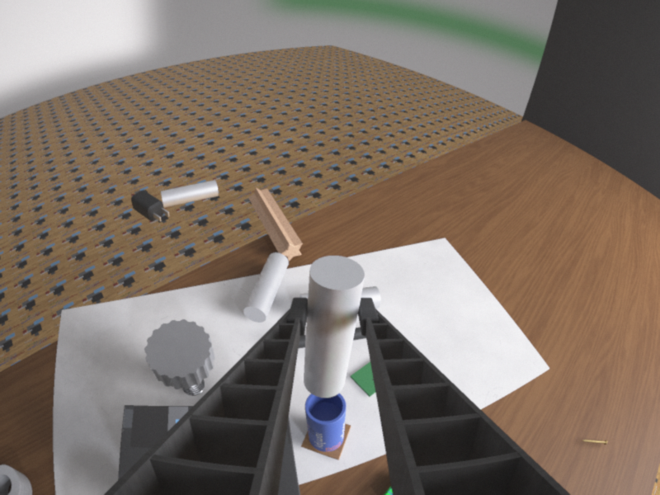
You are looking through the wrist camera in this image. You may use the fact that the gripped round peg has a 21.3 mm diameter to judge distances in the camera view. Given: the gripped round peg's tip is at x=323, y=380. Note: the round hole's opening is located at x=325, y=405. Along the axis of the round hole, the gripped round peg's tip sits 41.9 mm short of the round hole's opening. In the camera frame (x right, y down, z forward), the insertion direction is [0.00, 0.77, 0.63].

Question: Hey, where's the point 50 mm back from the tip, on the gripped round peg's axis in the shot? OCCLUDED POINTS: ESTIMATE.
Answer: x=332, y=313

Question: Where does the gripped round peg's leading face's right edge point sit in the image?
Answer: x=344, y=381

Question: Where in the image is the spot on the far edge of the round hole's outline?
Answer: x=325, y=390

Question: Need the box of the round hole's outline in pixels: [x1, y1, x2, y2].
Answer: [308, 390, 342, 421]

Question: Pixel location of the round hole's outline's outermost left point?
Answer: x=308, y=406

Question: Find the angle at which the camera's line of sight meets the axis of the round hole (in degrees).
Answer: 26°

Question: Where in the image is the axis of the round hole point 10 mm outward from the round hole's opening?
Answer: x=325, y=398

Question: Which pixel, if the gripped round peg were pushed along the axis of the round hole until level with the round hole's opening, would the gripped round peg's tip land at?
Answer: x=324, y=413

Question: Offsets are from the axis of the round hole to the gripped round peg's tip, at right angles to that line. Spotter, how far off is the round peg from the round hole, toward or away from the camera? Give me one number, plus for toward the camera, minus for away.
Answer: +5.6 mm

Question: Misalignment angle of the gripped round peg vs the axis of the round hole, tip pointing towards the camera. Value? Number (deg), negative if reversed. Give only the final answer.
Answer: 5

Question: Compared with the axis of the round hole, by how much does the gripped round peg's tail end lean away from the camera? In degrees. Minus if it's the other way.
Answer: 5

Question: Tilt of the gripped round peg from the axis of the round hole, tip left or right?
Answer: left

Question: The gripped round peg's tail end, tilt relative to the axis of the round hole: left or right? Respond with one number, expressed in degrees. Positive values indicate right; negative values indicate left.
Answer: 5
